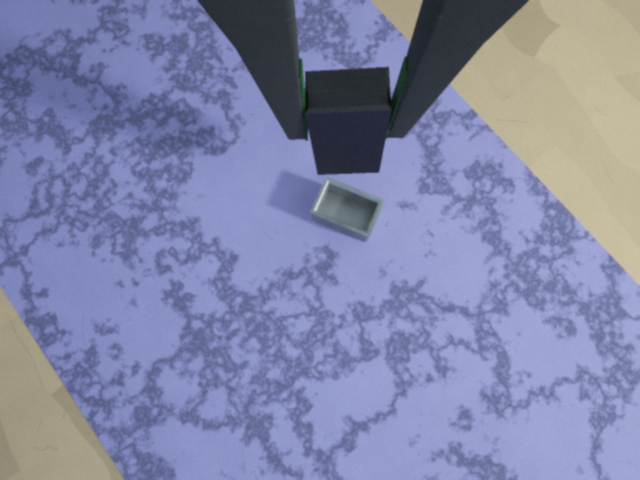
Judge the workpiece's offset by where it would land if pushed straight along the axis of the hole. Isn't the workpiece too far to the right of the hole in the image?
No
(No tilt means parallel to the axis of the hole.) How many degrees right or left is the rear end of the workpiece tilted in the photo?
4° left.
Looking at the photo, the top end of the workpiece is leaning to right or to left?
left
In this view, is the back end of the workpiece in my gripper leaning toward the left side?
Yes
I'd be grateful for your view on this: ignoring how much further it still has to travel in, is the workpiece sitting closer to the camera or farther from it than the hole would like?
farther
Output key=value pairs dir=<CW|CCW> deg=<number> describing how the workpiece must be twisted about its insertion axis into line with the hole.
dir=CW deg=24
